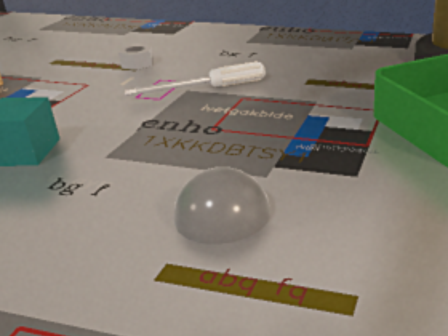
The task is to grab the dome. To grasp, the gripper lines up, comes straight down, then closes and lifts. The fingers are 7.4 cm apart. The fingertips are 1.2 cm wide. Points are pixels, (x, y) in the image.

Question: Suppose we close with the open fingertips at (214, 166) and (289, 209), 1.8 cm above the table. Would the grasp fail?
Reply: Yes
